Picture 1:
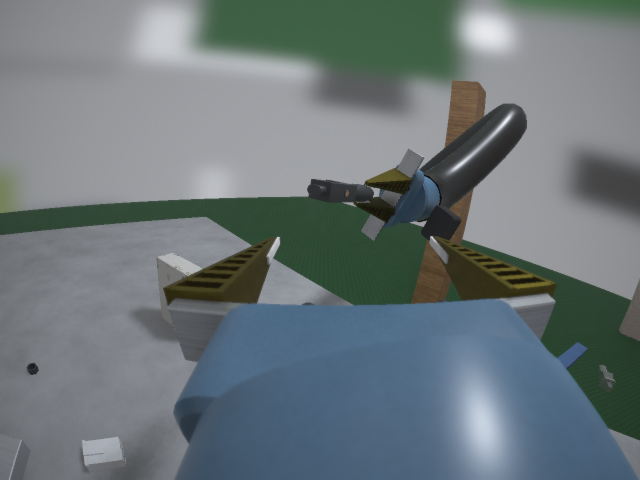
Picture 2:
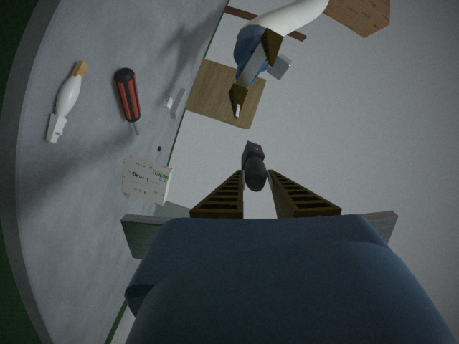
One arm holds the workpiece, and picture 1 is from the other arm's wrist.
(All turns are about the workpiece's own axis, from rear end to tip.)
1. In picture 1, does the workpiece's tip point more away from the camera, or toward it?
toward
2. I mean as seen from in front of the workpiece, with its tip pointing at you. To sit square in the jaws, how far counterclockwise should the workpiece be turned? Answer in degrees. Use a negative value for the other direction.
-21
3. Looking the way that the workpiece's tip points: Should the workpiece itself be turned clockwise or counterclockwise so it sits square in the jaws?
counterclockwise
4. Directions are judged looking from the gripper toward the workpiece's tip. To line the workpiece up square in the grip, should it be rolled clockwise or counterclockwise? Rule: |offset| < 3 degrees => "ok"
counterclockwise
